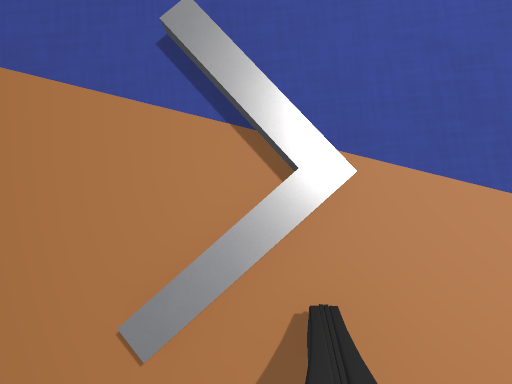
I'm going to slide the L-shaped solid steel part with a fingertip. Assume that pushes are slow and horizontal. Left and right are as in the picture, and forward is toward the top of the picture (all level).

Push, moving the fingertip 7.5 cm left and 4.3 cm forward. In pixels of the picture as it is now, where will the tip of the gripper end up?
(134, 210)

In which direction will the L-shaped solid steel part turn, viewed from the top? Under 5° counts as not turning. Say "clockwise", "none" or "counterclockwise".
clockwise

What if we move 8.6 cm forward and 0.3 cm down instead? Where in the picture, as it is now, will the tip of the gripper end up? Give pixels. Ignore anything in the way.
(314, 111)

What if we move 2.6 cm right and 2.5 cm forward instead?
(385, 253)
